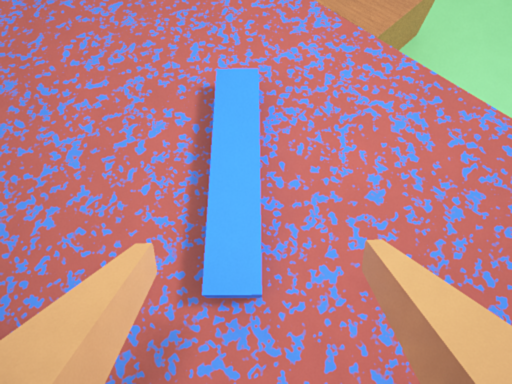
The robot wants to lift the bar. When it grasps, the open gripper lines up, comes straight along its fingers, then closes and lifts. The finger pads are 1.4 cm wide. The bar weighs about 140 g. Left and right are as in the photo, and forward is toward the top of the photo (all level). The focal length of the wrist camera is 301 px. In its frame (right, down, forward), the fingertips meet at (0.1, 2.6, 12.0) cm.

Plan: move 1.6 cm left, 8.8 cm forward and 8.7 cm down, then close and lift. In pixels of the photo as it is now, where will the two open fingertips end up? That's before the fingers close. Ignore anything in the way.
(185, 169) and (290, 167)

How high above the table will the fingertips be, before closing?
1.6 cm

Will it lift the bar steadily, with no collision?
Yes.
